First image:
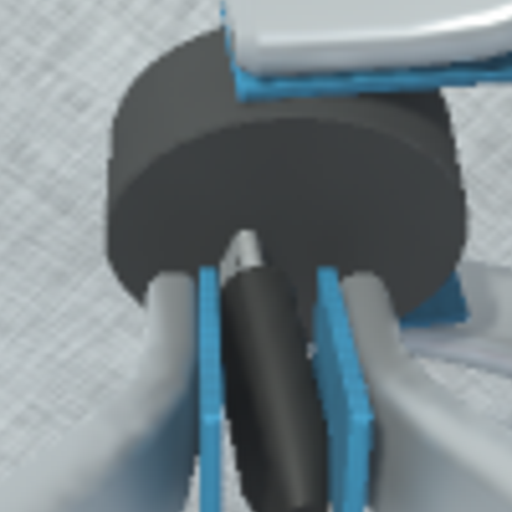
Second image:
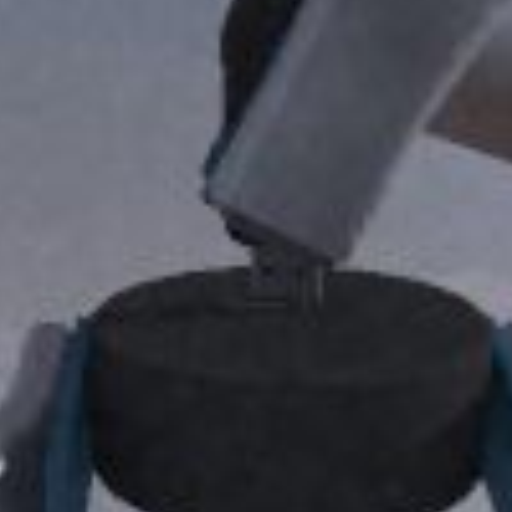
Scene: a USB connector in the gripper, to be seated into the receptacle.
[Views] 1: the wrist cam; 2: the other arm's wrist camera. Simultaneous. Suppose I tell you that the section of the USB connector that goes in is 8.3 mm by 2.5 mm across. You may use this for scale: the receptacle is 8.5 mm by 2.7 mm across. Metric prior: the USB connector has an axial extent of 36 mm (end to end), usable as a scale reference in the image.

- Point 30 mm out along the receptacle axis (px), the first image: [256, 479]
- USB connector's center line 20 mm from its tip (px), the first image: [269, 393]
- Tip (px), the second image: [286, 294]
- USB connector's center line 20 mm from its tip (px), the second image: [285, 123]
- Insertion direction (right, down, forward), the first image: [0.00, -0.73, 0.69]
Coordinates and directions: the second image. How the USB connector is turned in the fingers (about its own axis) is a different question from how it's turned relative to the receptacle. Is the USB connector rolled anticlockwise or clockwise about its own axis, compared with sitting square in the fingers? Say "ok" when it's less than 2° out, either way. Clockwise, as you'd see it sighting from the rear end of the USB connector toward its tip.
Clockwise
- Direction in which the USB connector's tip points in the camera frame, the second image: [0.03, 0.93, 0.36]
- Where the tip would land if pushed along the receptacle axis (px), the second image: [286, 300]
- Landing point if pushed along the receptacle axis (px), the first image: [236, 245]
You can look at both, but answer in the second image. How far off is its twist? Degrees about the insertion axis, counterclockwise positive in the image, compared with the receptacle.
-18
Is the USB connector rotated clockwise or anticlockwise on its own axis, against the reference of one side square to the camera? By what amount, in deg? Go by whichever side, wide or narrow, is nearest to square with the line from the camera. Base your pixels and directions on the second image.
Hard to tell from this view: somewhere between 26° clockwise and 7° anticlockwise. A closer look or another angle would help.
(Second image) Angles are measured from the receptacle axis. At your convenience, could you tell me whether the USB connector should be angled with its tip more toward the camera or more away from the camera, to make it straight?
Toward
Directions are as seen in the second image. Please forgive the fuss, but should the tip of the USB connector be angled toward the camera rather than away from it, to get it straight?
Yes
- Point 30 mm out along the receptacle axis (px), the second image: [265, 32]
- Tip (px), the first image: [236, 250]
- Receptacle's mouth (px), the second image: [262, 304]
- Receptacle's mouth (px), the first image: [249, 260]
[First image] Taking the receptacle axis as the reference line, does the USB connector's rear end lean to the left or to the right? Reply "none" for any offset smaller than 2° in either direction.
Right
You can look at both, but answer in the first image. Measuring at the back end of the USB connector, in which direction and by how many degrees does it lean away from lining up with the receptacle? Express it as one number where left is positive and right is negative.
-9°
